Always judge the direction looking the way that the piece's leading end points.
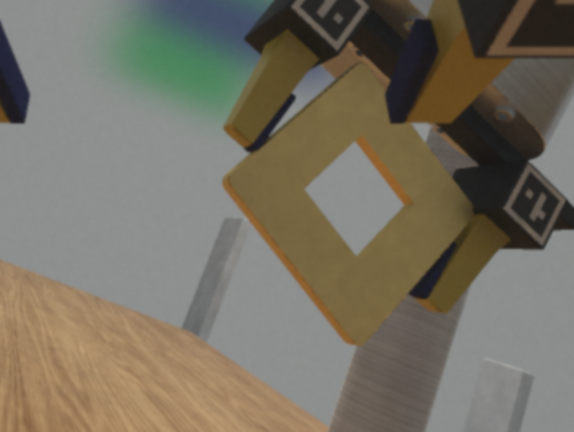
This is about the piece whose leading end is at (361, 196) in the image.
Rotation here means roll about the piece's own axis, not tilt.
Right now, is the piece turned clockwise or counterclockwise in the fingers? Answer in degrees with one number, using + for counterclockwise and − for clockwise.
13
